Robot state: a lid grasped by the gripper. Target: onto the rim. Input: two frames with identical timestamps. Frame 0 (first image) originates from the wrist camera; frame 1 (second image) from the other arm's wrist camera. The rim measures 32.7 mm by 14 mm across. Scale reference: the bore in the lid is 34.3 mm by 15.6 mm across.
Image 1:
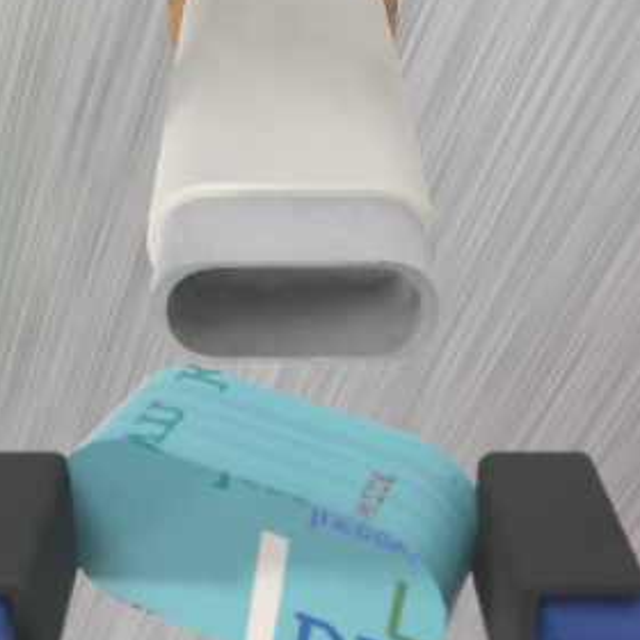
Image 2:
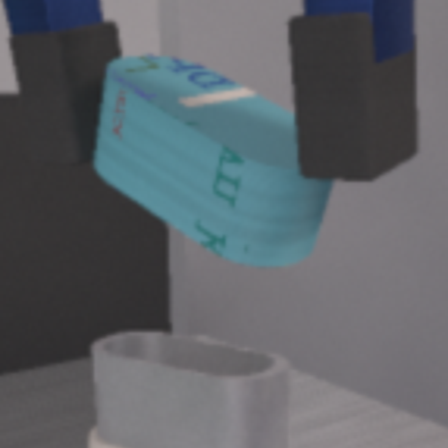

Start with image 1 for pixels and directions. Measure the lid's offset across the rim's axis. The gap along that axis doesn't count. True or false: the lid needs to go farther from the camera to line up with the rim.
False
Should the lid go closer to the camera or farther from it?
Closer
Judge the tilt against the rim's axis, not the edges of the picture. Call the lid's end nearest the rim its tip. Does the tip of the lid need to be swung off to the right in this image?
No.
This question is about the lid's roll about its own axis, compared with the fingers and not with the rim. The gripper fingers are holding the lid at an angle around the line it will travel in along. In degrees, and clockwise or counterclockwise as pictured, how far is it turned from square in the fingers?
8 degrees, clockwise
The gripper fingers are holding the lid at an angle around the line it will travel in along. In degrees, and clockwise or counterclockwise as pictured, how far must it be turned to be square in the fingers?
8 degrees, counterclockwise
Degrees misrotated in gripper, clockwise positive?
+8°
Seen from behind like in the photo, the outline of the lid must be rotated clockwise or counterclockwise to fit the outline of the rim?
counterclockwise
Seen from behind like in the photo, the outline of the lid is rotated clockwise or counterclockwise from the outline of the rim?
clockwise
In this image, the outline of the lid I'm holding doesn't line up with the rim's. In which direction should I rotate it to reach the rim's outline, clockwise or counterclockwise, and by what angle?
Counterclockwise, 6°.
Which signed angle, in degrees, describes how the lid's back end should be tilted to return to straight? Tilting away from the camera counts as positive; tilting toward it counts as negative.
+10°
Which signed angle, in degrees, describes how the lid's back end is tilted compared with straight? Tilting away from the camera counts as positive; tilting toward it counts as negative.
-10°
